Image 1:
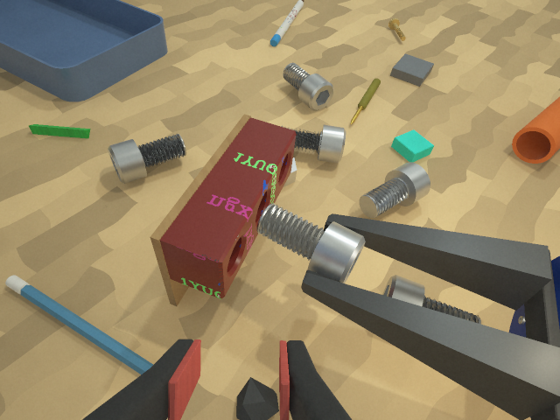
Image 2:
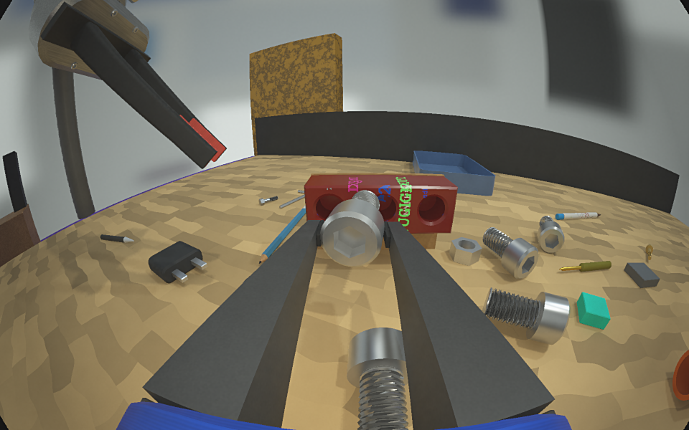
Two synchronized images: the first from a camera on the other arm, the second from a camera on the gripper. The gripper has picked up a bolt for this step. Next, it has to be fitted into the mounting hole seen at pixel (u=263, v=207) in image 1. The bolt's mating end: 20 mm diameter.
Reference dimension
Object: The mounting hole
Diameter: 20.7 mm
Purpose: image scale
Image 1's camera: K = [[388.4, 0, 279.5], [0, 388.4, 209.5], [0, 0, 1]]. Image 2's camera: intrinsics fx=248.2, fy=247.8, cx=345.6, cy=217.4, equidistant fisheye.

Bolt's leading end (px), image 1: (265, 217)
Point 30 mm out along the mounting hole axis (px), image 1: (310, 223)
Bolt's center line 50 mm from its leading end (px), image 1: (344, 259)
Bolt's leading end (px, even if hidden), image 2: (365, 203)
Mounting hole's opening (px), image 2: (382, 210)
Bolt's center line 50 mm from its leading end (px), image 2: (351, 237)
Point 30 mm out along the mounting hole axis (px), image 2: (387, 228)
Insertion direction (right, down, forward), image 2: [0.04, -0.39, 0.92]
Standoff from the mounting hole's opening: 6.0 mm
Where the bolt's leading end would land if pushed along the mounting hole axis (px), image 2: (365, 200)
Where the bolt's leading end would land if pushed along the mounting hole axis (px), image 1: (255, 214)
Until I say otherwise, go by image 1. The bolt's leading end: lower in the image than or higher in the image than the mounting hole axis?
Lower
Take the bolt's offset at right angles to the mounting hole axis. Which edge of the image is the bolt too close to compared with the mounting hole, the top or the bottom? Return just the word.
bottom
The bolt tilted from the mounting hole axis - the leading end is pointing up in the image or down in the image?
Up
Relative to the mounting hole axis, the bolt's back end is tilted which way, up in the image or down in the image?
Down
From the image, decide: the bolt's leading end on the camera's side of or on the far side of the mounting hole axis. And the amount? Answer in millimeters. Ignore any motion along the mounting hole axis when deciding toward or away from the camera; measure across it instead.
Camera's side, 13.3 mm
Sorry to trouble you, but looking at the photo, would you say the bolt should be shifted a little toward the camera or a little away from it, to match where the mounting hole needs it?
away
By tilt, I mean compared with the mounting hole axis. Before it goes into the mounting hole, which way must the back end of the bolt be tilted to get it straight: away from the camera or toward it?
The back end must be tilted 6° away from the camera.
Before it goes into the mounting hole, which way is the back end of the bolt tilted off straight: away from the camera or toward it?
The back end is tilted 6° toward the camera.
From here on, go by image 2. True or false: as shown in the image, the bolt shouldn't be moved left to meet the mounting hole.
True
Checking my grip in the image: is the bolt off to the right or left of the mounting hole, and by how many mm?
Left, 10.7 mm
